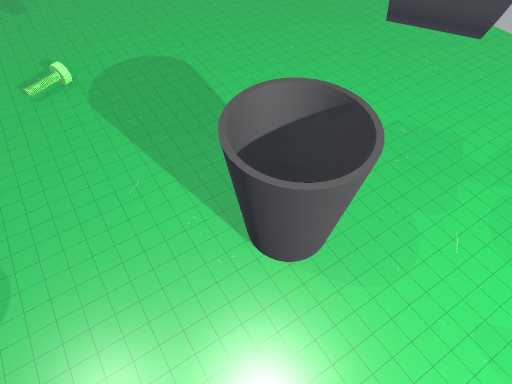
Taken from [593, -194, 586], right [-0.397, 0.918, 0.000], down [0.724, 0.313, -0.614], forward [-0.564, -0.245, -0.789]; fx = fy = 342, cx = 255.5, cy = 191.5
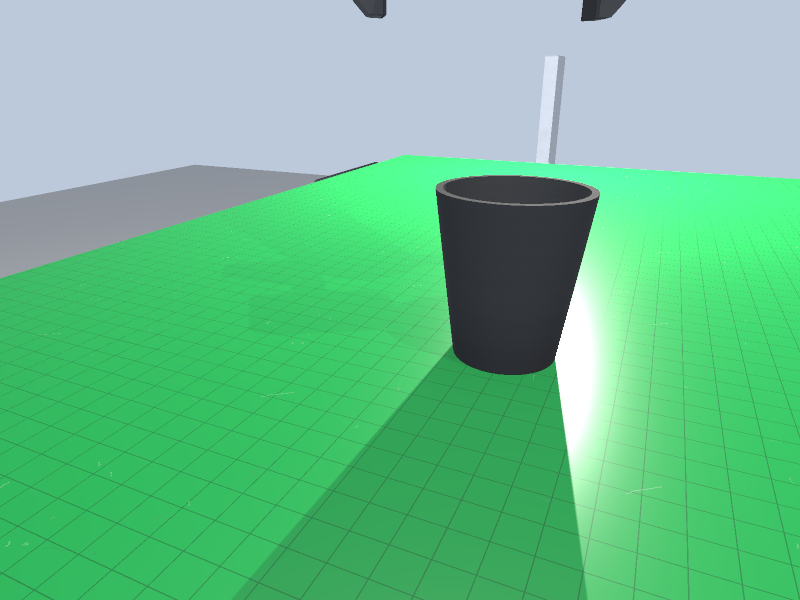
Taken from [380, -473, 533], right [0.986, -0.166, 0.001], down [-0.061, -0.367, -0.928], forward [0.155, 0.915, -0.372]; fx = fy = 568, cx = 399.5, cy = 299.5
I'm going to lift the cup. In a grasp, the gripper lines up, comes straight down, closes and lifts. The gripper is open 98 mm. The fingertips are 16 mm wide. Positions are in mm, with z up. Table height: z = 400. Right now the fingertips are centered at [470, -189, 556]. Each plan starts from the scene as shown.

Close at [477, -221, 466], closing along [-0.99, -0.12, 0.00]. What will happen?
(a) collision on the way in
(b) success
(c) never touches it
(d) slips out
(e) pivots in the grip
b

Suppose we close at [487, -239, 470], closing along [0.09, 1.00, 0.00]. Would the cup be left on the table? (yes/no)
yes

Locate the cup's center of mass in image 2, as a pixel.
[509, 278]

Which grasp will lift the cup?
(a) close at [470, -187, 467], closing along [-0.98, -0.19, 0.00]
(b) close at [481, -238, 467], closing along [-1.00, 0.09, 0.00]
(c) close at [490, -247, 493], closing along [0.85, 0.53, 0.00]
(b)

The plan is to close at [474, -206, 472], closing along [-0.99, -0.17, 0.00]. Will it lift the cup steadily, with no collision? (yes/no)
yes
